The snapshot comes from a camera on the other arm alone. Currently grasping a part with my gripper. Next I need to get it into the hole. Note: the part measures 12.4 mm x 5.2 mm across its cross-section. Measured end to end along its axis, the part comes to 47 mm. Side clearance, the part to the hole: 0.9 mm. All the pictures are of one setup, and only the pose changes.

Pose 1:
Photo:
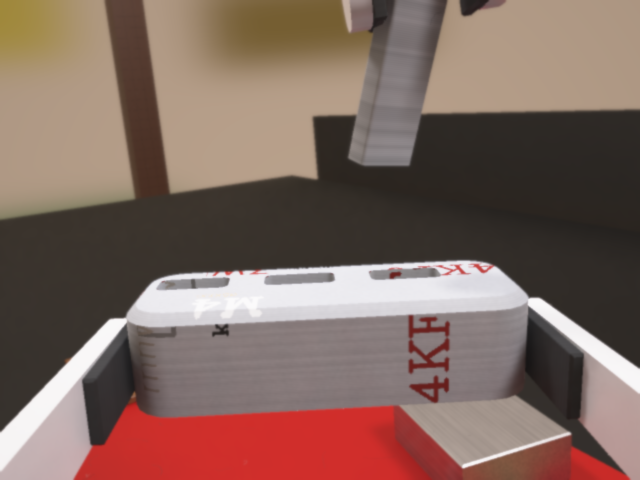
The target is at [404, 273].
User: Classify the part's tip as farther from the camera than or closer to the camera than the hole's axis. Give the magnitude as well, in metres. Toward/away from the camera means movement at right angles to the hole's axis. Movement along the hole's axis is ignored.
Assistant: 0.0035 m farther
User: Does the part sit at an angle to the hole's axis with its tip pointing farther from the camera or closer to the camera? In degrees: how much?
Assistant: 7 degrees farther
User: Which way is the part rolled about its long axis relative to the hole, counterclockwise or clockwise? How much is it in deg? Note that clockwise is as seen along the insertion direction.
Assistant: 31 degrees counterclockwise
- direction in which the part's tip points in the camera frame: [-0.17, 0.92, 0.36]

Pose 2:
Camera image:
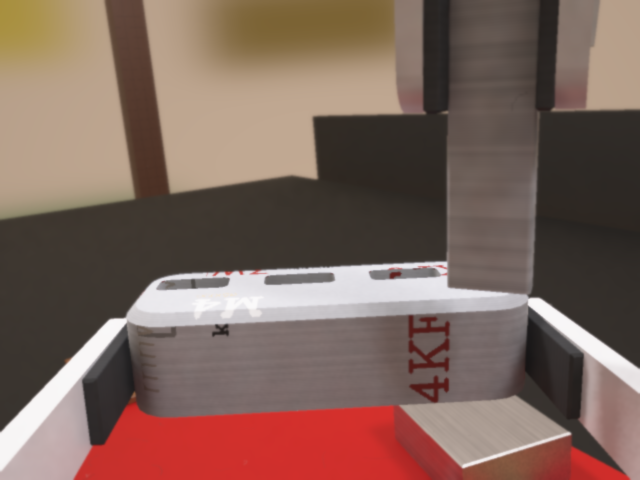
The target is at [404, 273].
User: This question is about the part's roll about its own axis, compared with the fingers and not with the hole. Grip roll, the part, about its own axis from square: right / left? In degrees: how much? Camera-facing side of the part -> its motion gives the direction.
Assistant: 0 degrees
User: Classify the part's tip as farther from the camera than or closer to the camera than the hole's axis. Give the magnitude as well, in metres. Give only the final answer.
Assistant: 0.0246 m closer
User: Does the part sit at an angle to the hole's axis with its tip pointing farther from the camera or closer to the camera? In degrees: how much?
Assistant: 1 degree farther
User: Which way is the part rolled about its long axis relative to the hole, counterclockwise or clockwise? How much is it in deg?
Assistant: 25 degrees clockwise
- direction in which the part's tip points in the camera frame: [0.05, 0.97, 0.25]

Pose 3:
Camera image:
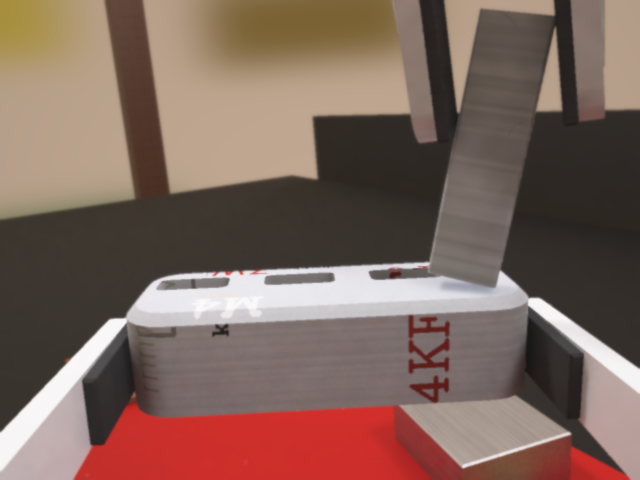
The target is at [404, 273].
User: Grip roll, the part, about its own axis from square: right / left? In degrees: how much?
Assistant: 1 degree right
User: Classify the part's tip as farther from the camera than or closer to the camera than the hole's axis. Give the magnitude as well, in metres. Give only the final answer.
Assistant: 0.0076 m closer
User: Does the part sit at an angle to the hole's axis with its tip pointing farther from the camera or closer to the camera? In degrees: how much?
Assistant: 2 degrees closer
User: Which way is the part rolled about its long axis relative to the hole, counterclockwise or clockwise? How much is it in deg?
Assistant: 23 degrees clockwise
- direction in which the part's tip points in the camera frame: [-0.15, 0.96, 0.23]
